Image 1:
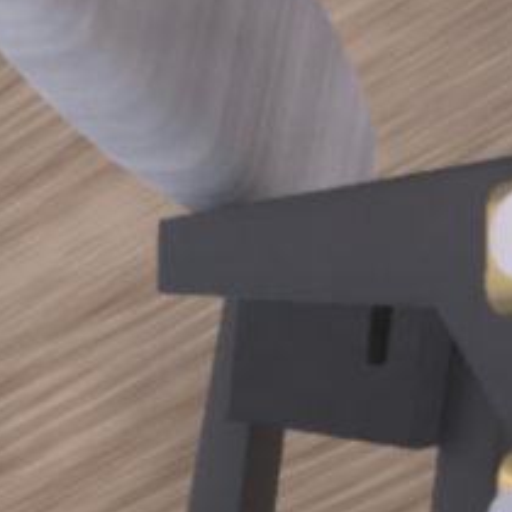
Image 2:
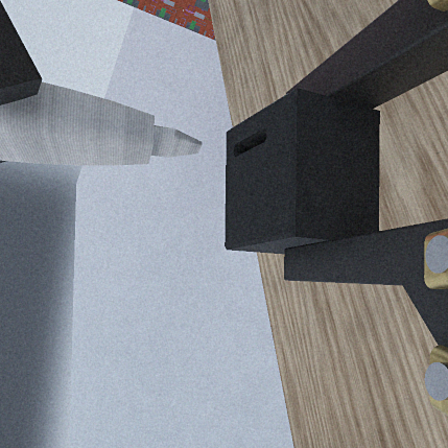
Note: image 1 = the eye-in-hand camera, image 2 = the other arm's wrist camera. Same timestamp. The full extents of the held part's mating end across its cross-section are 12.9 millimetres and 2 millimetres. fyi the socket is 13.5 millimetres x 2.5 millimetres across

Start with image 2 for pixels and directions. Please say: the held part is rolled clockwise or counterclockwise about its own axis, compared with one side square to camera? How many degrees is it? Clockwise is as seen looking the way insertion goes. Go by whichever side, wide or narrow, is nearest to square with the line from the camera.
19° counterclockwise
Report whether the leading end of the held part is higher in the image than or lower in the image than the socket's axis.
Lower
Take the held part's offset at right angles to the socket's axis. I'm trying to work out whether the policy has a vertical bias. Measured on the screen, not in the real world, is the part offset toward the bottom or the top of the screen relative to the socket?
Bottom
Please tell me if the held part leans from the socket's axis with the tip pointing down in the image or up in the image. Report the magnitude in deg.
2° up
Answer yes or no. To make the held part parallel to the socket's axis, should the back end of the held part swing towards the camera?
Yes
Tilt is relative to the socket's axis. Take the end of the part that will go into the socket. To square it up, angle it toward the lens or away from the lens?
Away from the lens
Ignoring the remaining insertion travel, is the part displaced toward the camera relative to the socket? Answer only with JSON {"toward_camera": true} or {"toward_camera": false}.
{"toward_camera": false}
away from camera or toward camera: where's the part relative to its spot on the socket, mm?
away from camera, 9.1 mm
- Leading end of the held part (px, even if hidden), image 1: [372, 216]
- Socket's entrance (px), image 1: [382, 306]
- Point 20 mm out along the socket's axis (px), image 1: [300, 299]
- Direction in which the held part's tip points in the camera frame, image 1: [0.47, 0.24, 0.85]
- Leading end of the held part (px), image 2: [199, 147]
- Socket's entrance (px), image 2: [249, 143]
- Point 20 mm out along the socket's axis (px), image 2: [141, 121]
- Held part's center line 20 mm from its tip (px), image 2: [88, 132]
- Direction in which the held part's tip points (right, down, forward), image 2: [0.94, 0.05, 0.34]
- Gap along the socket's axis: 5.9 mm
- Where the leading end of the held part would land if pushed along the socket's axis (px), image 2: [227, 152]
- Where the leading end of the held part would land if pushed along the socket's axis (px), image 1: [394, 222]
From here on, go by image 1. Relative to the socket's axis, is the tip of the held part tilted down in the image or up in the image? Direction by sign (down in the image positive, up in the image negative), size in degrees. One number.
14
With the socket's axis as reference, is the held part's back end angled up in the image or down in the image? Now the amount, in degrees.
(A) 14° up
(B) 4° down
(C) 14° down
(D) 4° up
A
